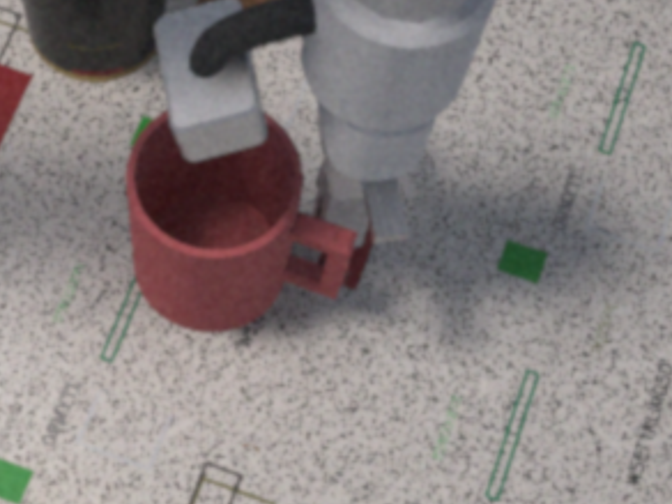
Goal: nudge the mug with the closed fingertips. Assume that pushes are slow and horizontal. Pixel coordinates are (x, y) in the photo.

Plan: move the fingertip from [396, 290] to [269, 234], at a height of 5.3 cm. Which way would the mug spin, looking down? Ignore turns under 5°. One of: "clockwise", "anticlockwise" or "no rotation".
no rotation
